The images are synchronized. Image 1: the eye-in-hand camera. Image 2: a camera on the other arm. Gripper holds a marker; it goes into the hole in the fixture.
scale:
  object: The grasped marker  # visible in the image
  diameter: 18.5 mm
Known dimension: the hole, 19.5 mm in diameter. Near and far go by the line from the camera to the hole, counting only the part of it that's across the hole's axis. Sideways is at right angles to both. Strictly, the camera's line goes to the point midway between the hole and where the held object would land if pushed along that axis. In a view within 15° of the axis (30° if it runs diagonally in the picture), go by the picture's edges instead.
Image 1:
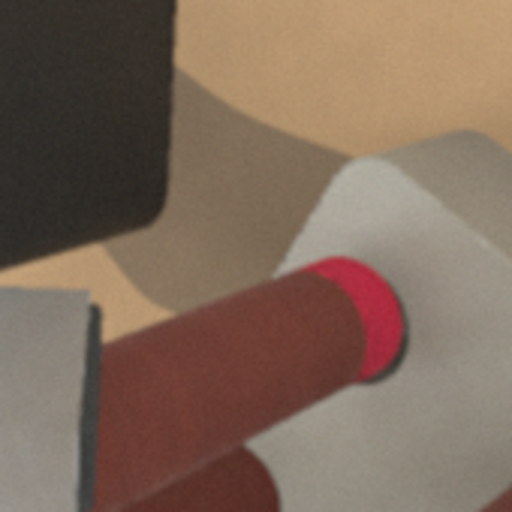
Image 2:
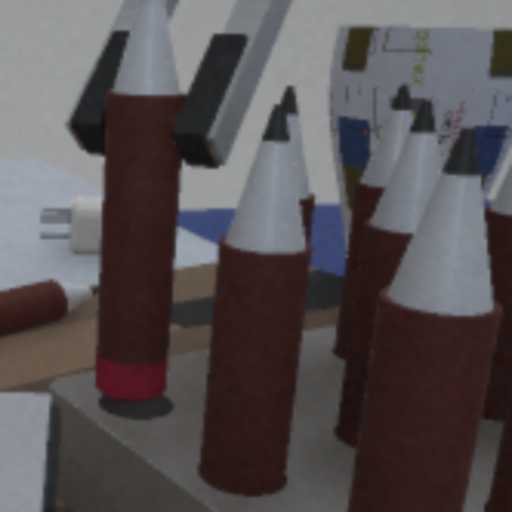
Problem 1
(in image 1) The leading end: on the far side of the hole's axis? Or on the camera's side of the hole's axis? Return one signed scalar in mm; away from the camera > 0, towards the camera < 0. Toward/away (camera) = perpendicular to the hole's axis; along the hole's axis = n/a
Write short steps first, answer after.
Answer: Image 1: leading end at (349, 315), hole at (351, 324)
Image 2: leading end at (130, 388), hole at (136, 403)
Let g be the gap along the axis, d the offset away from image 1's camera, and s the offset downward in image 1
s ≈ -1.4 mm
In image 1 it looks -0.3 mm out along the axis: 0.58 g + 0.81 d + 0.01 s = -0.3
In image 2 it looks 3.7 mm out along the axis: 0.91 g - 0.4 d + 0.07 s = 3.7
Solving: g = 3.1 mm, d = -2.5 mm
Answer: -2.5

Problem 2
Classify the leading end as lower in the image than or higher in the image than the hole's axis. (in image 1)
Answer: higher
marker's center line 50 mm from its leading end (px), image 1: (124, 417)
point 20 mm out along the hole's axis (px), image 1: (275, 359)
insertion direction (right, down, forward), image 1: [0.69, -0.20, 0.70]
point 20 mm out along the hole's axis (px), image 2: (140, 331)
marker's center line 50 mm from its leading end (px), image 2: (140, 199)
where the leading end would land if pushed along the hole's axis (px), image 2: (129, 399)
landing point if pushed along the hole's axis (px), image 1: (359, 310)

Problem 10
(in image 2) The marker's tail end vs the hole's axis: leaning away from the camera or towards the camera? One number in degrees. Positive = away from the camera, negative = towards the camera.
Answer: 0
